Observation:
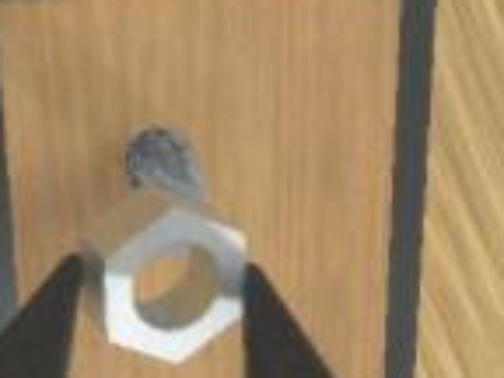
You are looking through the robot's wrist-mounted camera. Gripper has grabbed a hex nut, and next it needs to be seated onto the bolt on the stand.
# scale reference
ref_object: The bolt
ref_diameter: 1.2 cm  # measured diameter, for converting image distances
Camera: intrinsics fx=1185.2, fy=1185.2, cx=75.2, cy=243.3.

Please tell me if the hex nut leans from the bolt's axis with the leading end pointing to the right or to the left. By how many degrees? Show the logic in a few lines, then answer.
Leading end at (146, 258)
10 mm back along its center line: (176, 286)
If it were straight, that would be at (149, 288)
The difference has a component of 26.9 px to the right
At about 7.82 px/mm, that's 26.9 / 7.82 = 3.4 mm
Its rear end leans asin(3.4 / 10) = 20° that way, so its leading end points to the left
Answer: left, 20°
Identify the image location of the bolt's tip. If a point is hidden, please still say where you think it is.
(169, 221)
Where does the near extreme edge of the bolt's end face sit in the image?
(166, 184)
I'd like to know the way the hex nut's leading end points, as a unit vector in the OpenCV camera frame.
[-0.32, -0.35, 0.88]
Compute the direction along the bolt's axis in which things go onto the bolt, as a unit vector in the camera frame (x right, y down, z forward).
[0.03, -0.37, 0.93]
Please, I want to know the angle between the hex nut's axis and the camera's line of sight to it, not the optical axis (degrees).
31°
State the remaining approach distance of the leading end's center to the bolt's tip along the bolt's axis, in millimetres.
11.0 mm
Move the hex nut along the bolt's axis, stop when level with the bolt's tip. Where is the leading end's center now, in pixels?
(144, 229)
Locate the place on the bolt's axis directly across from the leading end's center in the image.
(173, 250)
